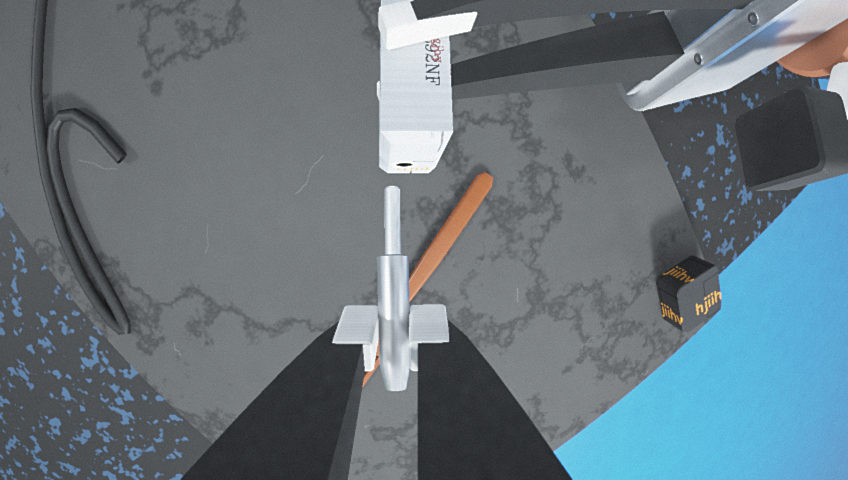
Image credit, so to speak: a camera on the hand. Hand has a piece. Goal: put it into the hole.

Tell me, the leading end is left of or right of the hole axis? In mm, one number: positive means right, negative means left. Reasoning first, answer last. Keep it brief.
Leading end at (392, 187), hole at (404, 164)
Gap along the axis ≈ 5.9 mm
Pushed straight in, it lands at (391, 165)
Its miss has a component of 12.4 px left
Scale that way ≈ 3.83 px/mm
Offset = 12.4 / 3.83 = 3.2 mm
Final answer: -3.2

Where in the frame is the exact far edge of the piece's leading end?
(392, 188)

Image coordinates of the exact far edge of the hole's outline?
(404, 166)

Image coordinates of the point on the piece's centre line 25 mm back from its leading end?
(393, 284)

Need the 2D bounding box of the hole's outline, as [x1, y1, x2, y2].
[395, 162, 413, 166]

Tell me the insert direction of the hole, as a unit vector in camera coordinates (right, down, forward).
[-0.02, -0.99, 0.12]

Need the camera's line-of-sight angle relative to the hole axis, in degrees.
75

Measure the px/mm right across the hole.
3.8

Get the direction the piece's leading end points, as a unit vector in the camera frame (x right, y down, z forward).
[-0.02, -0.99, 0.12]

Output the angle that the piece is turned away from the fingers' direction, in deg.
69
